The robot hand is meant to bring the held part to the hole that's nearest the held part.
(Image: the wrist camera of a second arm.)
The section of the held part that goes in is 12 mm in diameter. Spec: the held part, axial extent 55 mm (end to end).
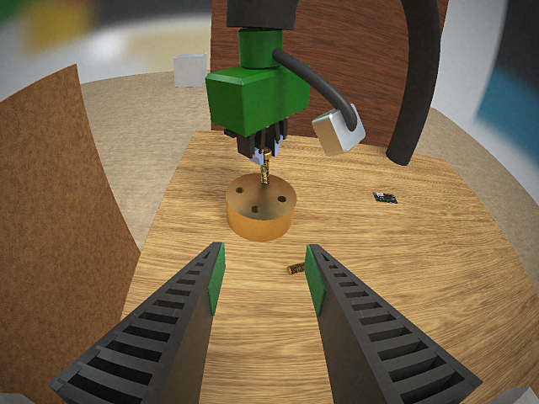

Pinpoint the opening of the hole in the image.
[265, 181]
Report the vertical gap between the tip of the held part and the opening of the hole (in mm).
0.9 mm
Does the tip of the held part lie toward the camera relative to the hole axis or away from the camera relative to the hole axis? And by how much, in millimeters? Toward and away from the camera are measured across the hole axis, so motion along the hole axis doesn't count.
Can't tell exactly from this view: probably between 4.0 mm toward and 7.0 mm away. I'd look again from closer, or from another side.
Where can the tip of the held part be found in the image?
[265, 181]
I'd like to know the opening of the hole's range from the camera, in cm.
34.1 cm
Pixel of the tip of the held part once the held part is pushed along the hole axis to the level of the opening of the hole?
[265, 181]
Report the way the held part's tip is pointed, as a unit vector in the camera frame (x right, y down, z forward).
[0.02, 0.68, 0.73]
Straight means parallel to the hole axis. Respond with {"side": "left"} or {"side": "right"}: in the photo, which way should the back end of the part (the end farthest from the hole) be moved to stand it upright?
{"side": "right"}
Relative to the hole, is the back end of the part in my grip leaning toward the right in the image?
No
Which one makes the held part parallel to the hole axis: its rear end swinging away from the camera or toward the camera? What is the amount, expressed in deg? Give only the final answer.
away, 5 deg
